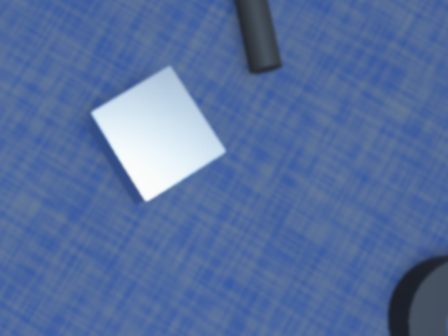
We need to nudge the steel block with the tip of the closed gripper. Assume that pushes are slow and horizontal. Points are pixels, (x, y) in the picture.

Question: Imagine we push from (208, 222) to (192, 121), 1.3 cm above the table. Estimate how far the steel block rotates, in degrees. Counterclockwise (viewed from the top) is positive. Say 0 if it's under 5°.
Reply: 45
